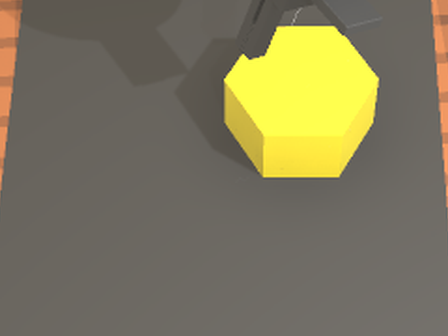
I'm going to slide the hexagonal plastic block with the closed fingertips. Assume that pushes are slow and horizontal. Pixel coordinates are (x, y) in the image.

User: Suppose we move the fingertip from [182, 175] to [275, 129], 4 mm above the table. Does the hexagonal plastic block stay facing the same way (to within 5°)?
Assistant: Yes.
